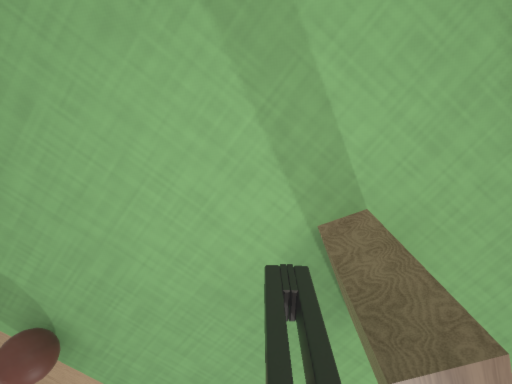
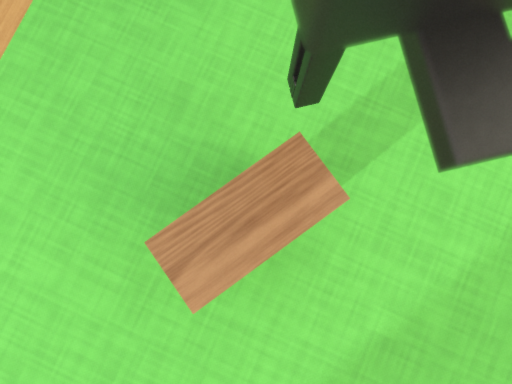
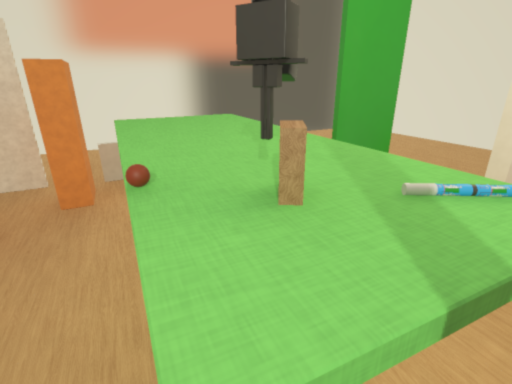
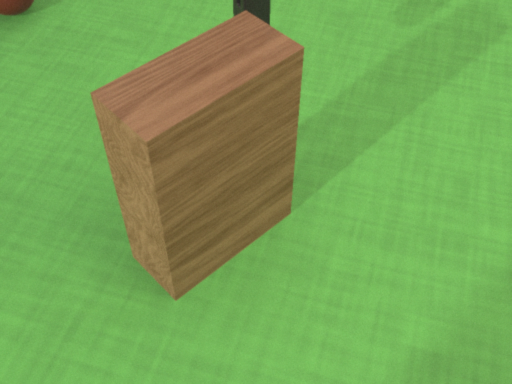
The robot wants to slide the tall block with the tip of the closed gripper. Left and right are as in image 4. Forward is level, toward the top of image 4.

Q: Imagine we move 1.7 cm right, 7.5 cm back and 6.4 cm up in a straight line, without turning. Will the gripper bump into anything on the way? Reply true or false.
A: true
